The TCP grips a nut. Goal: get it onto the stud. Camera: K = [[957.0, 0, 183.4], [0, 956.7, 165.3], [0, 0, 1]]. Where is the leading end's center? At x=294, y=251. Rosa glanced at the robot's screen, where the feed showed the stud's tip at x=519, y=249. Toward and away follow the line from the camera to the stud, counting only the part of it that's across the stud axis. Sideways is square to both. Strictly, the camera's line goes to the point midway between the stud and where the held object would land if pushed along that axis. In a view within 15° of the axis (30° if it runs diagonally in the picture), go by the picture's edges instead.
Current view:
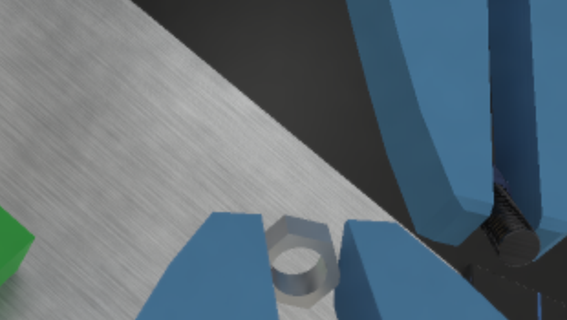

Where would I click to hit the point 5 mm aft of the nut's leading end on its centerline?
x=298, y=271
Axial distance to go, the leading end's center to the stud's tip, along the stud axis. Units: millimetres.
7 mm
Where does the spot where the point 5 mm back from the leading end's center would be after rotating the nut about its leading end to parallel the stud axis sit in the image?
x=298, y=271
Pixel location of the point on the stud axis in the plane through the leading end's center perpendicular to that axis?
x=538, y=277
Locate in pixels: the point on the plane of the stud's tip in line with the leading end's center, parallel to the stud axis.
x=288, y=223
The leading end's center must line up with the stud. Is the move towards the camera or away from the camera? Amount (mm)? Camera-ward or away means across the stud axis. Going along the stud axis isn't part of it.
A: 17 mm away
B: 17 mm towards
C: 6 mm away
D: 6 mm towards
A
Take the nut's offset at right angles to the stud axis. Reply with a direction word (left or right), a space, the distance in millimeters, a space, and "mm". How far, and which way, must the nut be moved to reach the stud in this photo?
right 27 mm
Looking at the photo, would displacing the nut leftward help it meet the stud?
No
